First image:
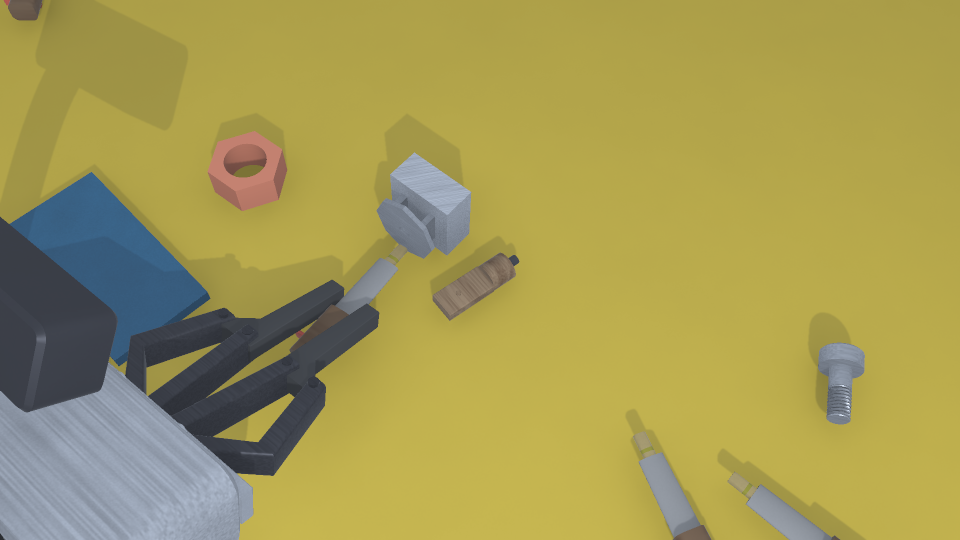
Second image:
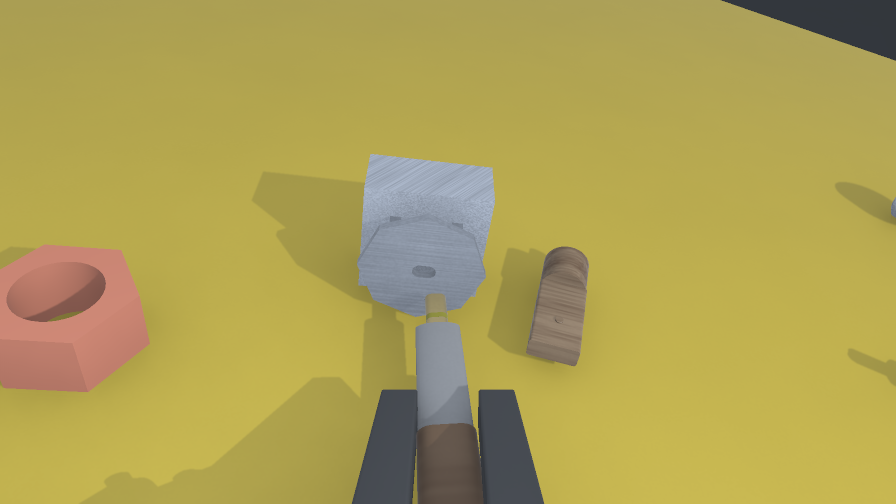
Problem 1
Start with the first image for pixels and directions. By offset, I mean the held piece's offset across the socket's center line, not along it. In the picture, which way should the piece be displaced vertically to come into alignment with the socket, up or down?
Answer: Up
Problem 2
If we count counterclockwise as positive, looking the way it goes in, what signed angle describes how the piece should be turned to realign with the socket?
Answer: -7°
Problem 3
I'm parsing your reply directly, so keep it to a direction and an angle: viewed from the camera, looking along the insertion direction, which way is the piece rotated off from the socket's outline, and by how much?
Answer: counterclockwise 7°
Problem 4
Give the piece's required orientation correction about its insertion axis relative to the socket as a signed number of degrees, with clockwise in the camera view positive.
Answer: 7°
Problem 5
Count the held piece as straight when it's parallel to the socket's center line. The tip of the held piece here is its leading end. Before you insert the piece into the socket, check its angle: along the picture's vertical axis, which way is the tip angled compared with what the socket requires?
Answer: Up
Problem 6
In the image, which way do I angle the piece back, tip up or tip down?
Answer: Tip down
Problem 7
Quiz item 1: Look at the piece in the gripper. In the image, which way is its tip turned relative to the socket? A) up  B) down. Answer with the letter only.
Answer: A
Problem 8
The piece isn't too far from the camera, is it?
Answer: Yes, it is.
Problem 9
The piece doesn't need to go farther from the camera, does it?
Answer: No, it doesn't.
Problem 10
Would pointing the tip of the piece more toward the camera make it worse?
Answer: No
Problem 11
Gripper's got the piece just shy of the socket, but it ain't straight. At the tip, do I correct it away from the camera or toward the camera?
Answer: Toward
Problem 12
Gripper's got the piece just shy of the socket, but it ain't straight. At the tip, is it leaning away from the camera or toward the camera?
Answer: Away
